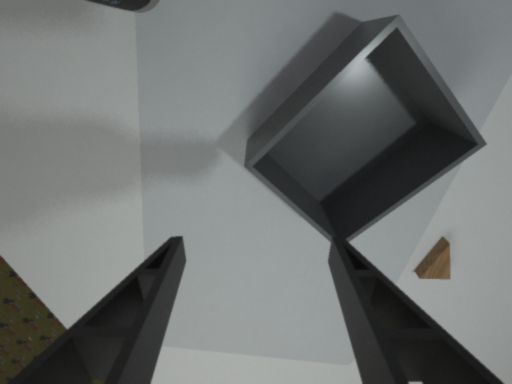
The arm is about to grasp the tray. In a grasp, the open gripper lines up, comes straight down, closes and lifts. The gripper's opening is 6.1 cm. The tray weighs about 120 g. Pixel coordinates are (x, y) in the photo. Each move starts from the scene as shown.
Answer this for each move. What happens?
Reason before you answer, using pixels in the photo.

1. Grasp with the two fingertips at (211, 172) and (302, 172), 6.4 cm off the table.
Way in: clear.
Between the pads: nothing. They close 0.5 cm short of it.
Answer: The fingers miss it, and close on air.

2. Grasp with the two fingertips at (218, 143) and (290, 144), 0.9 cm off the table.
Way in: clear.
The fingers overlap it by 5.1 cm from their tips.
Width at the pads: 1.6 cm
Once gripped, the pads press on it about 25° from head-on.
Weight: about 120 g
Center of mass: (347, 138), 7.4 cm horizontally from the middle of where it's gripped
The pads can hold that.
Answer: It's held firmly, and lifts cleanly.
